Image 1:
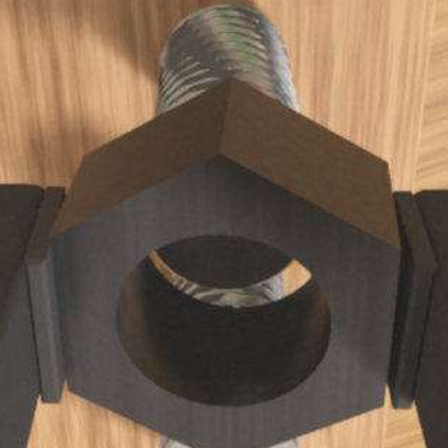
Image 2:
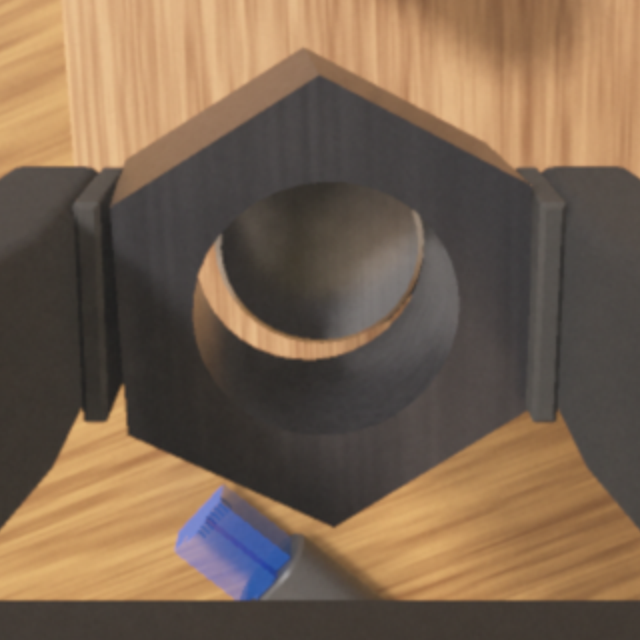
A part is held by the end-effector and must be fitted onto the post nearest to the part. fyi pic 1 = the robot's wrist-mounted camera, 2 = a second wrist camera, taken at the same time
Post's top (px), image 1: (227, 224)
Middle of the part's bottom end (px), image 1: (234, 231)
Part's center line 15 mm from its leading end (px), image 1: (225, 298)
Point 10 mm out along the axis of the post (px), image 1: (227, 267)
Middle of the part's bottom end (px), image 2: (310, 250)
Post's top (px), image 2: (319, 246)
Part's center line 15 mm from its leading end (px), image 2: (322, 293)
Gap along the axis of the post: 1.9 mm
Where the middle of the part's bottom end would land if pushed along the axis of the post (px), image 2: (310, 246)
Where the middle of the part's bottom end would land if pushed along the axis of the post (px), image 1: (234, 224)
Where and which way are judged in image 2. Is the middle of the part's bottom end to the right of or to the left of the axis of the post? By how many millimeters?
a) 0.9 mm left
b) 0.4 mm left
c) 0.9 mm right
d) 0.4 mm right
a
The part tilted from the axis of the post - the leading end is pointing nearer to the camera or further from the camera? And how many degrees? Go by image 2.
1° nearer
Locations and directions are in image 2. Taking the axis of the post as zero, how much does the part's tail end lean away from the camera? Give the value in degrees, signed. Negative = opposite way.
1
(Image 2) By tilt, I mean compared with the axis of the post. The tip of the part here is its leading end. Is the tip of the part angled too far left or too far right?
Too far left
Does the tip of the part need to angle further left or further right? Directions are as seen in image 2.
Further right
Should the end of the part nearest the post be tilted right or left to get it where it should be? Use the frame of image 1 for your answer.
left
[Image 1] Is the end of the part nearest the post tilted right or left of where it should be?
right
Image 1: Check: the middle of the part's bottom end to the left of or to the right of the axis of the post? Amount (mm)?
0.9 mm right
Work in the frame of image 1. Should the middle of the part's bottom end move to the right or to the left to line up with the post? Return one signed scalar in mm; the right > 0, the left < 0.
-0.9
